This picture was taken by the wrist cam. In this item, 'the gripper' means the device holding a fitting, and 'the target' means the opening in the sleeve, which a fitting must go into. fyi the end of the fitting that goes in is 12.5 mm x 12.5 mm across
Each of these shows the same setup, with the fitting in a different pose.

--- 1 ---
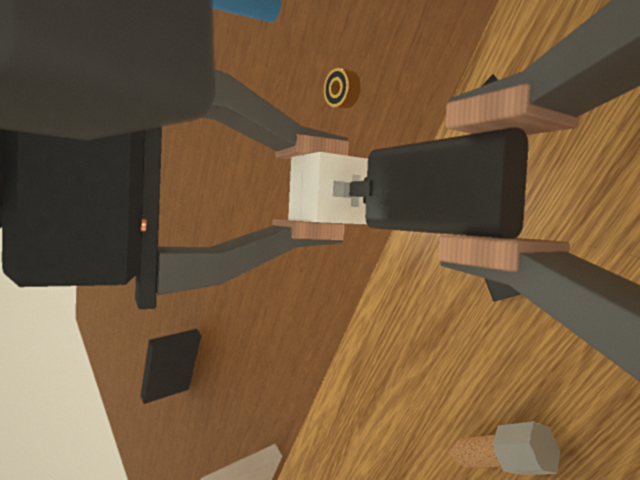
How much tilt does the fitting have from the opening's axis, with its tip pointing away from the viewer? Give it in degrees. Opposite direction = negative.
0
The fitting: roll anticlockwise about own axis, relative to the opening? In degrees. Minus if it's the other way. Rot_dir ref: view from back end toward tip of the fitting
+1
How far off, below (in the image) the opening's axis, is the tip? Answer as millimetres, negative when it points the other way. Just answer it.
0
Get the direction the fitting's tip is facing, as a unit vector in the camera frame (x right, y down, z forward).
[-0.53, -0.07, 0.84]

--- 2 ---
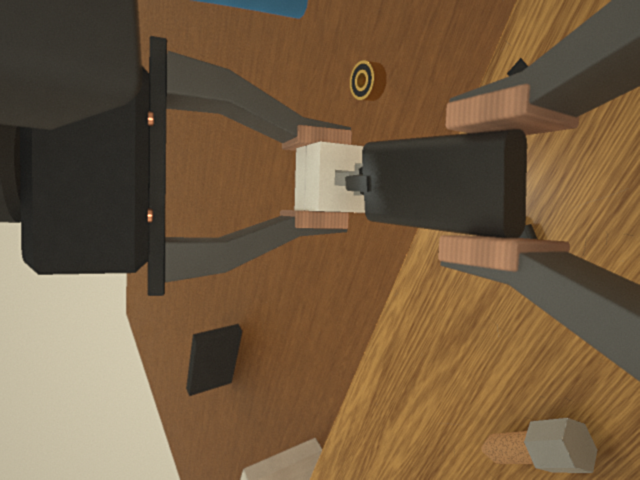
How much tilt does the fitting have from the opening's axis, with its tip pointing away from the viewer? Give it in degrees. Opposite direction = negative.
-7
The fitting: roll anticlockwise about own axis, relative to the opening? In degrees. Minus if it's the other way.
+9
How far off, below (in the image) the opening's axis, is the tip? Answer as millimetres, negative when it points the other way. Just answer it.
+1
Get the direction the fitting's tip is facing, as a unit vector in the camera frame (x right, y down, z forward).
[-0.57, -0.12, 0.81]

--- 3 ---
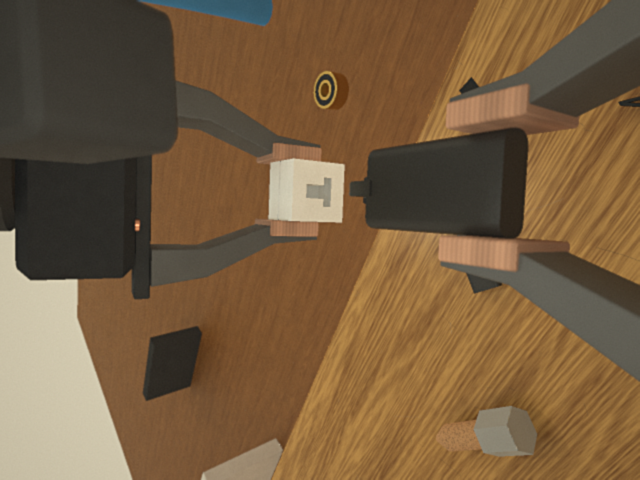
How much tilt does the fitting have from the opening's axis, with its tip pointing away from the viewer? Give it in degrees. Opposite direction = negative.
0
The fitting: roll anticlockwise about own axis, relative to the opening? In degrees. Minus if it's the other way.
0
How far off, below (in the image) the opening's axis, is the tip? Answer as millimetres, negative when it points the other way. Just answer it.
0
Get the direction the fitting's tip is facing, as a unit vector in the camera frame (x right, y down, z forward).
[-0.53, -0.07, 0.84]

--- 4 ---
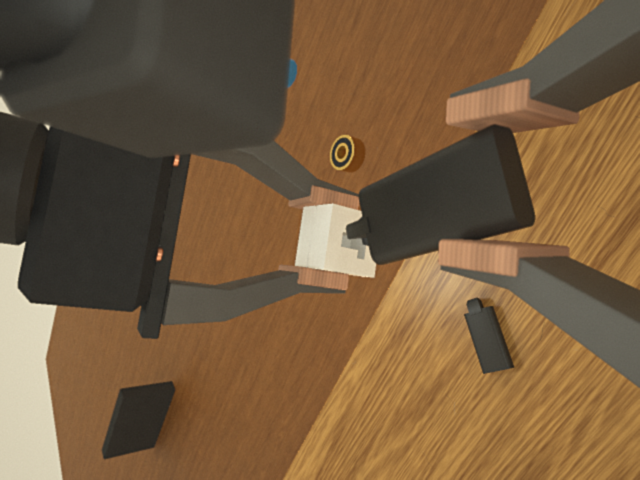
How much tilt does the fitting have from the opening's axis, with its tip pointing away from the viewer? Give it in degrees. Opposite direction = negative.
-2
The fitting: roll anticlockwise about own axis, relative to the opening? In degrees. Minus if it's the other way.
+14
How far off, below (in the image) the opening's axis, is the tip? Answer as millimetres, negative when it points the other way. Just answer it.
-4
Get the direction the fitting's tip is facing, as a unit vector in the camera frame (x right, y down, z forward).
[-0.56, 0.23, 0.80]

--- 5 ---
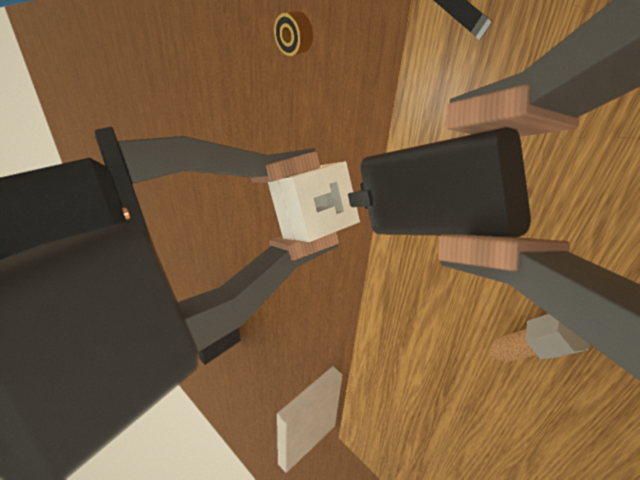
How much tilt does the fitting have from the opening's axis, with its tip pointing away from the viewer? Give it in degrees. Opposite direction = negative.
-1
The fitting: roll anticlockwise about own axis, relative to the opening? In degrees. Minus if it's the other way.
-4
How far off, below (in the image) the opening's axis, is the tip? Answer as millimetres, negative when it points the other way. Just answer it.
-1
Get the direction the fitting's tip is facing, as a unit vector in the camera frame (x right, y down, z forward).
[-0.54, -0.02, 0.84]

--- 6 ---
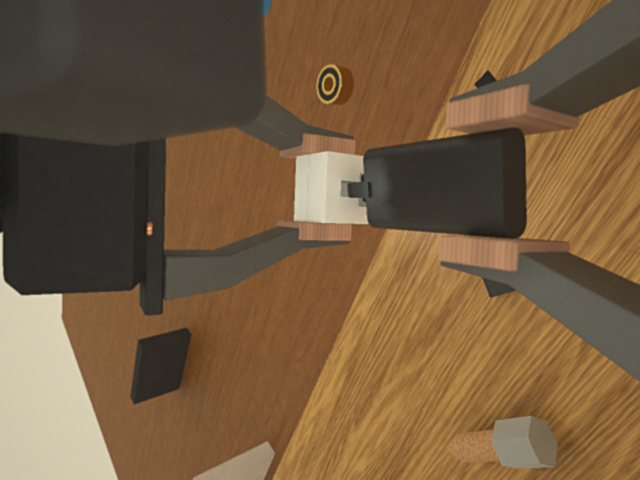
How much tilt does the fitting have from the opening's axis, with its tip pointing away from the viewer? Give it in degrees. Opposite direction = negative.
+1
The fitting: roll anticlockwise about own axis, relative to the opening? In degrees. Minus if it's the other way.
+9
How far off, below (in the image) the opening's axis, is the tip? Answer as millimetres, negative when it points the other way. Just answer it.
0
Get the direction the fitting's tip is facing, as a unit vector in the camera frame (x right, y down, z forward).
[-0.55, -0.07, 0.83]
